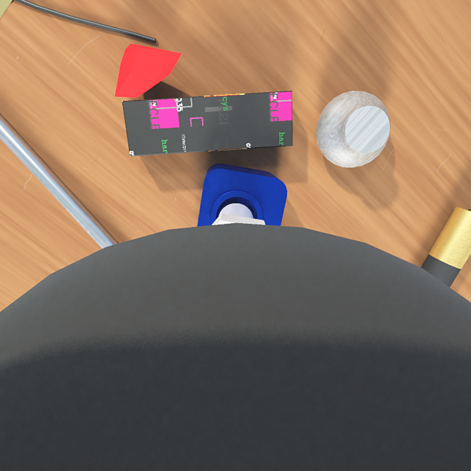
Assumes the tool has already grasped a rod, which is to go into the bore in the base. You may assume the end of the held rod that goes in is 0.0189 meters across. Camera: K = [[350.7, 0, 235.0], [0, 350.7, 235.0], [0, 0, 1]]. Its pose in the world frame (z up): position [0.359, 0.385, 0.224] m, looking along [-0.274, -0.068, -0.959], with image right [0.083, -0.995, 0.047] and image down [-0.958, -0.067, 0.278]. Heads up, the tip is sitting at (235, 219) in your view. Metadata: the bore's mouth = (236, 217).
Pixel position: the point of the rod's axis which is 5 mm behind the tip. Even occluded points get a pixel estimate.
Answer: (235, 222)
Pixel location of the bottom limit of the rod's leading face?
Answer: (235, 233)
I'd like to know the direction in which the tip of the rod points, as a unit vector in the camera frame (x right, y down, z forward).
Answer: [0.00, -0.28, 0.96]
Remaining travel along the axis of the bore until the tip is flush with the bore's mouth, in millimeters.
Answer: Can't tell exactly when looking along the axis: about 0 to 9 mm. A side view would settle it.
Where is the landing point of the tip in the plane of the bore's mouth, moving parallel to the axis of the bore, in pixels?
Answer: (235, 219)
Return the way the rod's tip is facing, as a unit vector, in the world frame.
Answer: [0.00, -0.04, -1.00]
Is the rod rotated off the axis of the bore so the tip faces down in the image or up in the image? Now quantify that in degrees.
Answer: 0°
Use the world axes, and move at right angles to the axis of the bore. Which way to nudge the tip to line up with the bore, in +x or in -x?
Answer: +x
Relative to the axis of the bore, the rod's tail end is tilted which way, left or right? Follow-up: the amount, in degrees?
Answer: 2° left
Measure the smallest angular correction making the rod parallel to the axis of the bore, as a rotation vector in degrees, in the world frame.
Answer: [2, 0, 0]
